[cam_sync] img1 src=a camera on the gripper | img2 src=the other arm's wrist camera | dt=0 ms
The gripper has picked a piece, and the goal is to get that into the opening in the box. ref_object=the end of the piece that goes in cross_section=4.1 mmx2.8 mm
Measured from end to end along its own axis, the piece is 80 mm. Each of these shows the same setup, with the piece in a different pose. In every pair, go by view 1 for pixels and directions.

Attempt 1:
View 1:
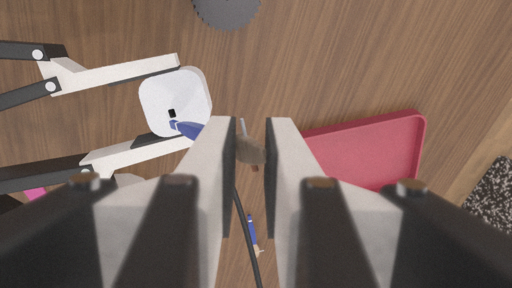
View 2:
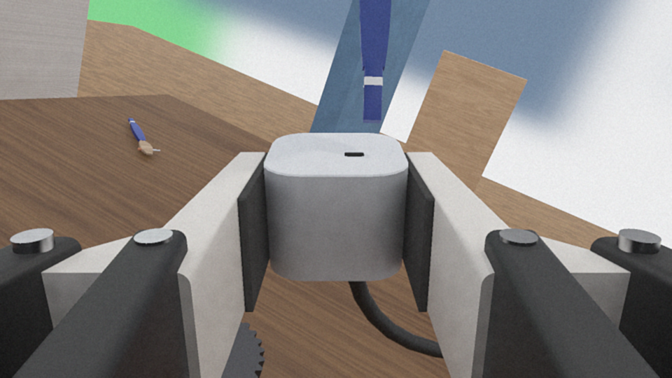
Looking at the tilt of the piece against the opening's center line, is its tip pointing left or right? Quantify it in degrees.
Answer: Left, 29 degrees
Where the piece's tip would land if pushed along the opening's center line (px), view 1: [174, 120]
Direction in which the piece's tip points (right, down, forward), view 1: [-0.55, -0.17, 0.81]

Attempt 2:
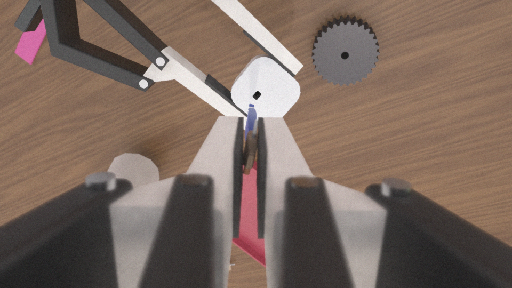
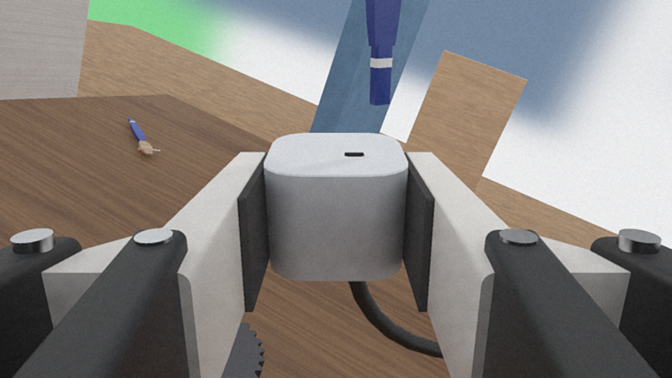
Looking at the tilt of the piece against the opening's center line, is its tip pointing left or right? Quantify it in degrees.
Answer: 0 degrees
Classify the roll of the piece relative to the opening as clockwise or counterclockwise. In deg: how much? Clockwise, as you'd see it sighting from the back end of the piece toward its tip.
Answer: Counterclockwise, 29 degrees
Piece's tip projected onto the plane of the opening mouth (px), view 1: [251, 103]
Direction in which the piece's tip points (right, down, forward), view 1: [-0.01, -0.30, 0.95]

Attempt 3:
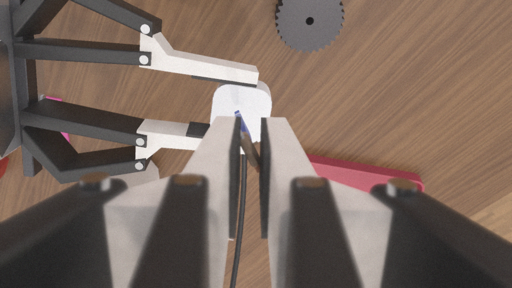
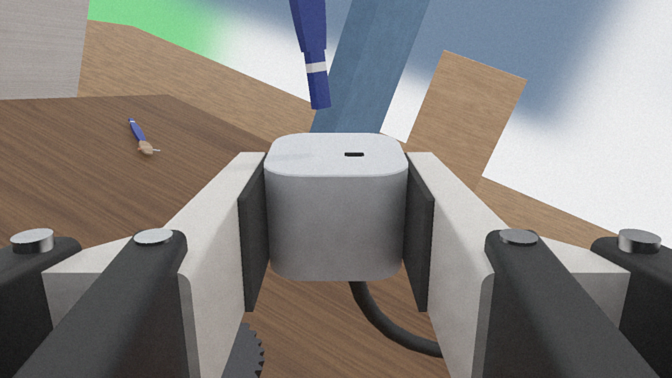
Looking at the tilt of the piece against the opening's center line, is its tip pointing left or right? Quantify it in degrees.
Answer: Left, 5 degrees
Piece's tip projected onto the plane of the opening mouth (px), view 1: [238, 109]
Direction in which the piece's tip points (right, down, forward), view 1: [-0.10, -0.25, 0.96]

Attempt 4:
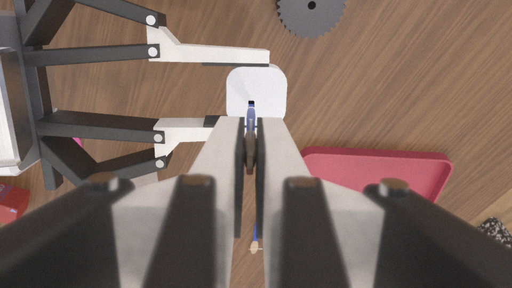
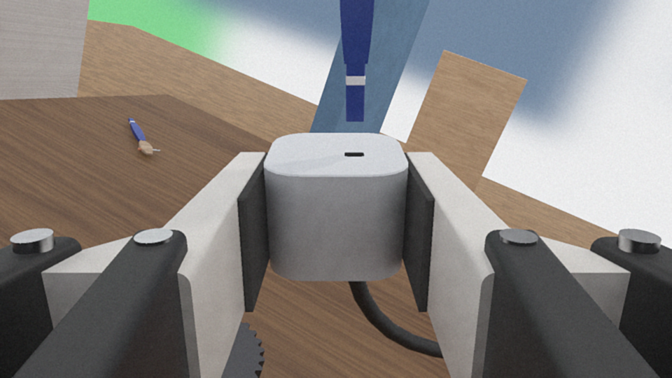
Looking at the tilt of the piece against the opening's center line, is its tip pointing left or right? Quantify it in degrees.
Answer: 0 degrees
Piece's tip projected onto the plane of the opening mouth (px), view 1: [251, 104]
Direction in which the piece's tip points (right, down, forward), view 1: [-0.01, -0.31, 0.95]

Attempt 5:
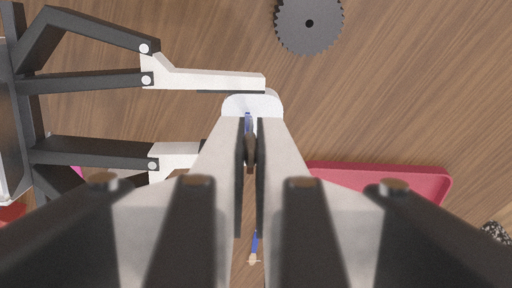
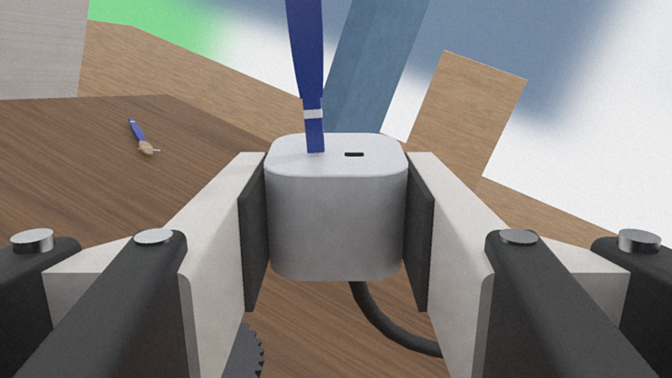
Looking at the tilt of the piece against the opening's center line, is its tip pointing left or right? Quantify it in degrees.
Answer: Left, 2 degrees
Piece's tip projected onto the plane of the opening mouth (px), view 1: [247, 115]
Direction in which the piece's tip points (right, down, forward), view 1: [-0.04, -0.24, 0.97]

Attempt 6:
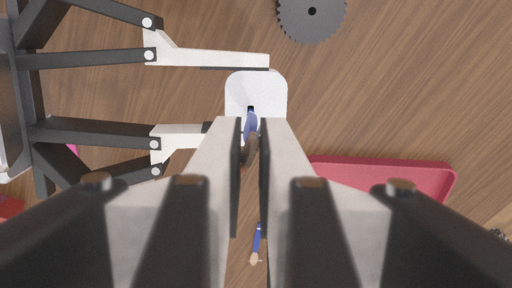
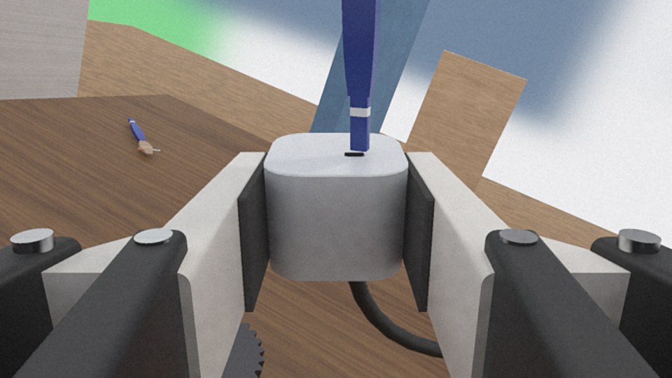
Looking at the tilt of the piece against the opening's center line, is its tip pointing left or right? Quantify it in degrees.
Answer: 0 degrees
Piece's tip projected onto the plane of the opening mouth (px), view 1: [250, 112]
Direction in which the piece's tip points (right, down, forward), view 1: [-0.01, -0.27, 0.96]
